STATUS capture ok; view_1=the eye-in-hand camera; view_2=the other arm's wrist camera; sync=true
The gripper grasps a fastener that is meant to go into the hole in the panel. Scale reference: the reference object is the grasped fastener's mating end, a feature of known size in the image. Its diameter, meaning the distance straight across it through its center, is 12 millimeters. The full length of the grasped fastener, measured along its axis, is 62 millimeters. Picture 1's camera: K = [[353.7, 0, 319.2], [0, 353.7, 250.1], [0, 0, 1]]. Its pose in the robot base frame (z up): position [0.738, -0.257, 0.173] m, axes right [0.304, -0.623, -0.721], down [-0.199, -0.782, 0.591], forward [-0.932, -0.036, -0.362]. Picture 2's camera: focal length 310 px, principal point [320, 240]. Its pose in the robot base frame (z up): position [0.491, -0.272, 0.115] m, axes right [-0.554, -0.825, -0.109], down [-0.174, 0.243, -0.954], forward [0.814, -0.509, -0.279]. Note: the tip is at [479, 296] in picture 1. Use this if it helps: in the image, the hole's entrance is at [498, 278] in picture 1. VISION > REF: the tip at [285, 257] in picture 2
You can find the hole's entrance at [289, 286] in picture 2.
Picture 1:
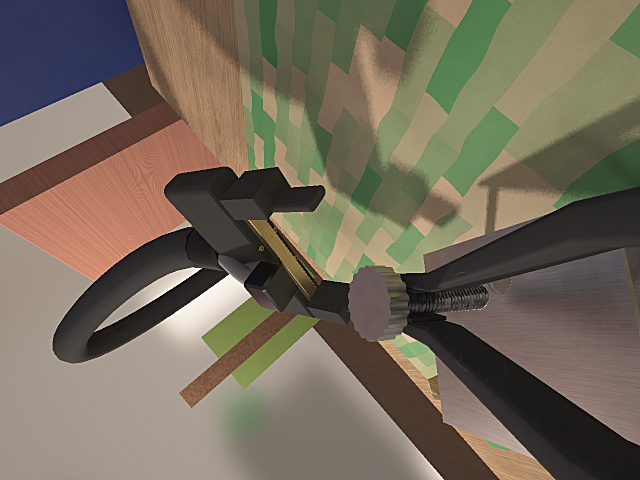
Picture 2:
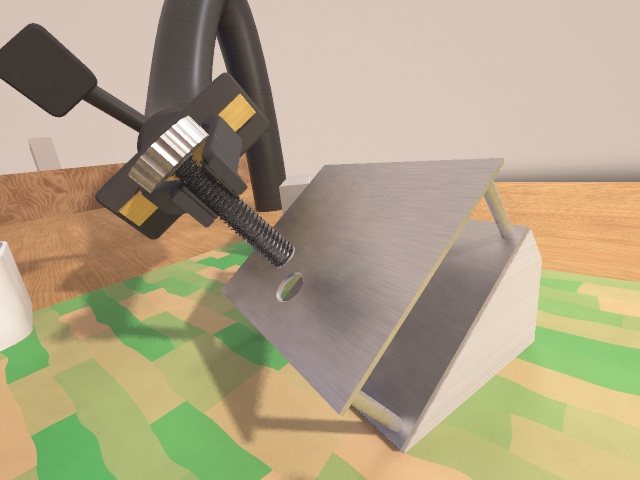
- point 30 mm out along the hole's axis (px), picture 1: [444, 280]
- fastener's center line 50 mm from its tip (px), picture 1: [392, 301]
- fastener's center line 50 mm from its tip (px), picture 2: [188, 170]
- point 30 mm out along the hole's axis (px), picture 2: [240, 245]
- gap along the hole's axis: 11 mm
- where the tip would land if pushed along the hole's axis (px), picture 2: [302, 273]
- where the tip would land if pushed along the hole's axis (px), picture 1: [498, 295]
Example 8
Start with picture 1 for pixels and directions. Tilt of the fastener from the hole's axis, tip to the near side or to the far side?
far side
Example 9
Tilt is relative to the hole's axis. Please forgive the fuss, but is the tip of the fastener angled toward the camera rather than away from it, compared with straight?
No
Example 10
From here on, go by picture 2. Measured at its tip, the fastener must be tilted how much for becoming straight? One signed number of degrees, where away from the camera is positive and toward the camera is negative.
+9°
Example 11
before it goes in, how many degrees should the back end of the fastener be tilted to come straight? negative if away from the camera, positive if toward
+9°
